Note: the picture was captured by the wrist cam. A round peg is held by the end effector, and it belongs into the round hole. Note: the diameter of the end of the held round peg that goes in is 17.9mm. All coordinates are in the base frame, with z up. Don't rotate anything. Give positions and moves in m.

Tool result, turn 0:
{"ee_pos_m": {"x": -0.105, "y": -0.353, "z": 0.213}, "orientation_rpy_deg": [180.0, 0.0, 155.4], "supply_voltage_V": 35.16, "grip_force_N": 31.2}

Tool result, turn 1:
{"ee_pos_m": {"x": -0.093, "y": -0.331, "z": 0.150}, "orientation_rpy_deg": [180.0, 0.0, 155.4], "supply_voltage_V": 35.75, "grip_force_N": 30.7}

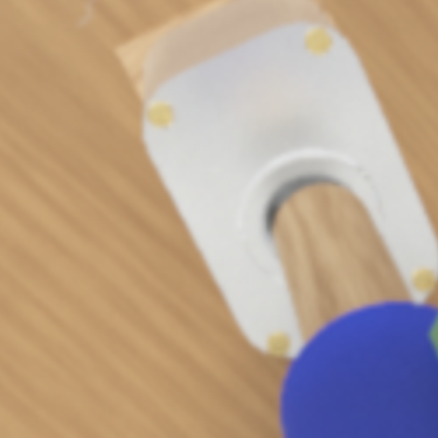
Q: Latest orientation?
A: [180.0, 0.0, 155.4]
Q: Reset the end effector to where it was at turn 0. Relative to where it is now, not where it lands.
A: {"x": -0.012, "y": -0.022, "z": 0.063}
